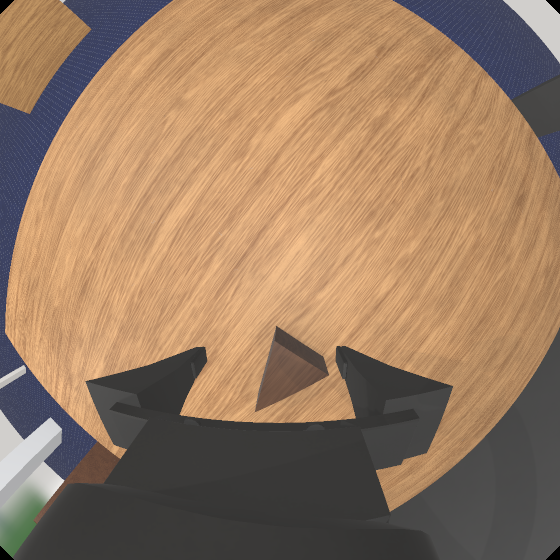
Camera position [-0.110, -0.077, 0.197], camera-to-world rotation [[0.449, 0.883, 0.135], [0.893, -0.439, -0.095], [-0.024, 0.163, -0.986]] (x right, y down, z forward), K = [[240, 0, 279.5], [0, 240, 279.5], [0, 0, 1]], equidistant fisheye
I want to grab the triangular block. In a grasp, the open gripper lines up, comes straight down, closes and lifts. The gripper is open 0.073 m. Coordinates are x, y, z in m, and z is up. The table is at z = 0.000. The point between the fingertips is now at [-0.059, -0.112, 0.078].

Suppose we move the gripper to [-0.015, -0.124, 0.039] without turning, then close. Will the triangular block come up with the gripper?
No

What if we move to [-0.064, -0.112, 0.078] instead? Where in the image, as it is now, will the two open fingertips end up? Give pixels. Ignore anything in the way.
[201, 345] and [332, 345]

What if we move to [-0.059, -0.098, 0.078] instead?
[227, 345] and [358, 342]

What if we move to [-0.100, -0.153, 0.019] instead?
[166, 296] and [250, 296]

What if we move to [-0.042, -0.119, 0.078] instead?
[212, 379] and [335, 379]

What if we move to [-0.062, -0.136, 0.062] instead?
[183, 350] and [293, 352]

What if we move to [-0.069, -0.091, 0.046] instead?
[239, 307] and [349, 305]

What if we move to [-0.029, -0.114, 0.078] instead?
[230, 393] and [350, 391]

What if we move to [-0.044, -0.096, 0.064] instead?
[247, 354] and [363, 350]
